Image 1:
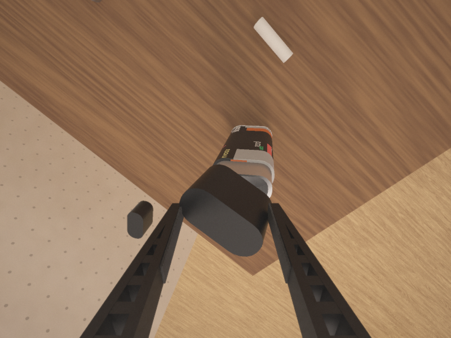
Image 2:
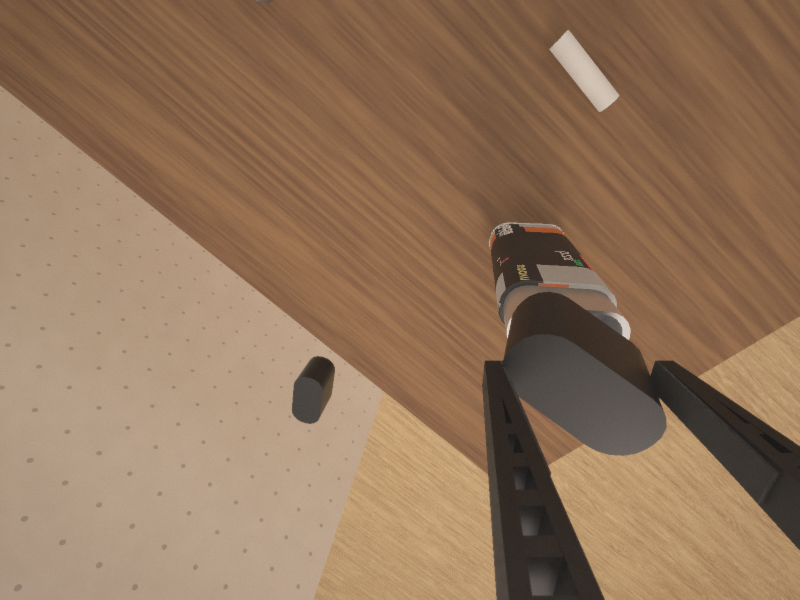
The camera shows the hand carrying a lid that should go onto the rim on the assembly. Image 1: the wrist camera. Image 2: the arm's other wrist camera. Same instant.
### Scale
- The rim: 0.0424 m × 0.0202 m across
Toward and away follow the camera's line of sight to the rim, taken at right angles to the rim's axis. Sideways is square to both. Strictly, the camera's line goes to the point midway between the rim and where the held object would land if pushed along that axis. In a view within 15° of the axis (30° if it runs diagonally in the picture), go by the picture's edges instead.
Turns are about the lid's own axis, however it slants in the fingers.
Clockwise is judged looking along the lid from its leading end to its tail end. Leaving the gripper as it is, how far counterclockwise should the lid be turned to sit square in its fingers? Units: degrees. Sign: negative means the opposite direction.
-31
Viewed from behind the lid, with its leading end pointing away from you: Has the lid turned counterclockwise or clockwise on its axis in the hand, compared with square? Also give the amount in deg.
Clockwise, 31°
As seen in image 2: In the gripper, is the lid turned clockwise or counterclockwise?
Clockwise
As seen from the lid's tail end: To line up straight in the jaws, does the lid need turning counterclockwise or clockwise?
Counterclockwise
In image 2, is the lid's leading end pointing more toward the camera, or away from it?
Away
